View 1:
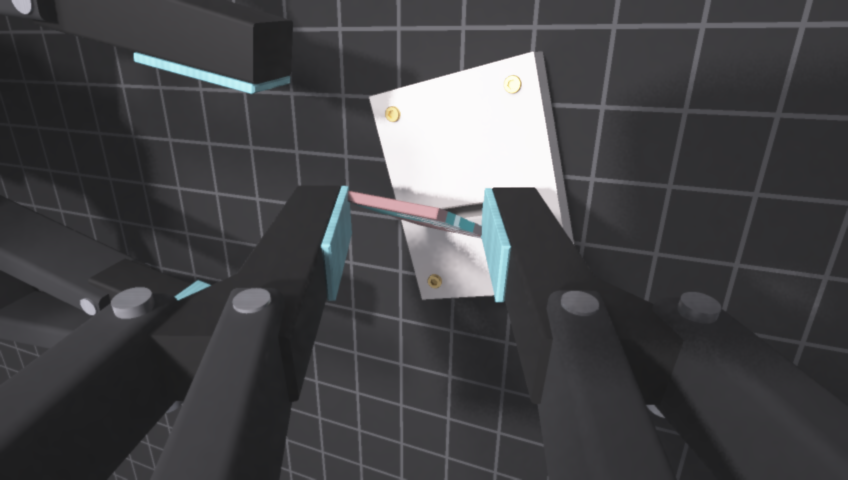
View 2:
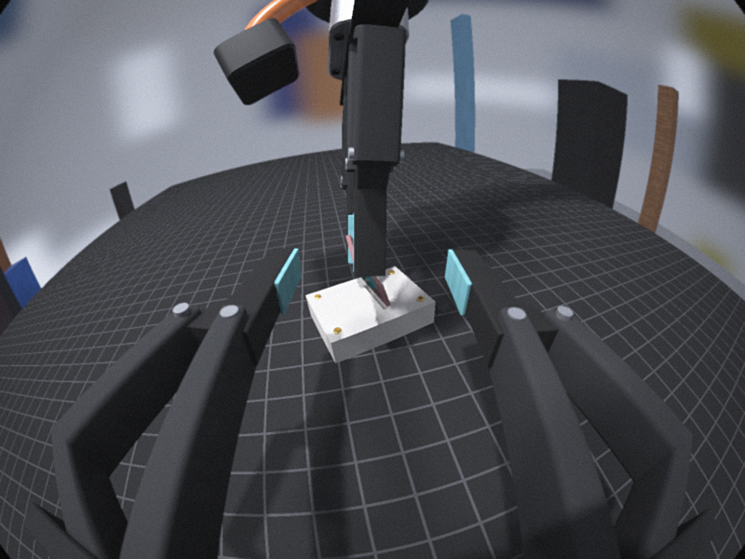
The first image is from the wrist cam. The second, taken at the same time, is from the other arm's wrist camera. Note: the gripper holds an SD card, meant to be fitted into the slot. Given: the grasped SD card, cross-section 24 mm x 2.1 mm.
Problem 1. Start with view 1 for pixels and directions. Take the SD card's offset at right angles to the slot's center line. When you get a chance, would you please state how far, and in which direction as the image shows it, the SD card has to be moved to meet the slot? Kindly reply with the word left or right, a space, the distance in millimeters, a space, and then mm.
right 2.4 mm
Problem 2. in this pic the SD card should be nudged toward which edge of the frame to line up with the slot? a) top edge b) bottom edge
a
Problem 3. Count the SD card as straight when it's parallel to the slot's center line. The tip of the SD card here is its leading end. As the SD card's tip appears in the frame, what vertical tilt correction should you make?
Tip tilted up
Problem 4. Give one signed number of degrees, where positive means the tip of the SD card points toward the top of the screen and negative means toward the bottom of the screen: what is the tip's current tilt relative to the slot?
-26.2
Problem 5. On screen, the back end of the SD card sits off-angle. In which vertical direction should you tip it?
Down
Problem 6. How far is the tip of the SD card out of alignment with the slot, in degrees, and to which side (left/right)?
12.8 degrees, right
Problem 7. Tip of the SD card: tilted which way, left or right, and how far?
12.8° to the right
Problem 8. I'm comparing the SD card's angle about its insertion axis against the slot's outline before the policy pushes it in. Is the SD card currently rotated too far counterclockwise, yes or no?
No.
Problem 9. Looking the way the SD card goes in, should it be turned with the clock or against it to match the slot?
Against it
